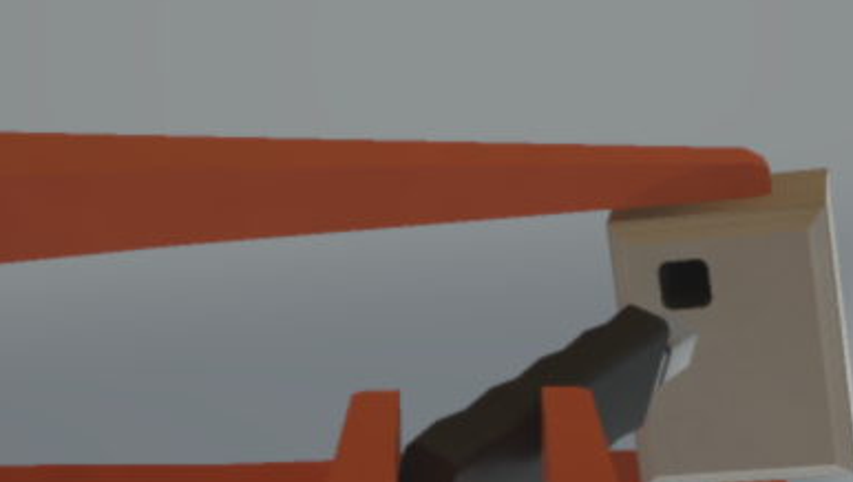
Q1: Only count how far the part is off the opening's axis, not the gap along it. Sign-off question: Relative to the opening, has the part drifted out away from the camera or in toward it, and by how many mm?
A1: Out away from the camera, 1 mm

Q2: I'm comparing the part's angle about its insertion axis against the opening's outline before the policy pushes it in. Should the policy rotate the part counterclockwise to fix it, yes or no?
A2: Yes.

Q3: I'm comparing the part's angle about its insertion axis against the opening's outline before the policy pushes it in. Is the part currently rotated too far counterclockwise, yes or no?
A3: No.

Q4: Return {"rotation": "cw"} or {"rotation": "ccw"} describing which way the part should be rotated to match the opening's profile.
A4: {"rotation": "ccw"}

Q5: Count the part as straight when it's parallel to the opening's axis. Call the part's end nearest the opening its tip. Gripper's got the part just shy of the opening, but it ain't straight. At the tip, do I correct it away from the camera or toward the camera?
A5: Away

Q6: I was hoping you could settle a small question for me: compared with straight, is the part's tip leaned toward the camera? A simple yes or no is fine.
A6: Yes

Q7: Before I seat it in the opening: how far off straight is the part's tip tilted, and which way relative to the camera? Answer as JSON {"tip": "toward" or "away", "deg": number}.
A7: {"tip": "toward", "deg": 5.2}

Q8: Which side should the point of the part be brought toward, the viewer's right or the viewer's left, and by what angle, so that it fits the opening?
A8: The viewer's left, 20.1°

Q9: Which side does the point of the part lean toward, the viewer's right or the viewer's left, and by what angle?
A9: The viewer's right, 20.1°
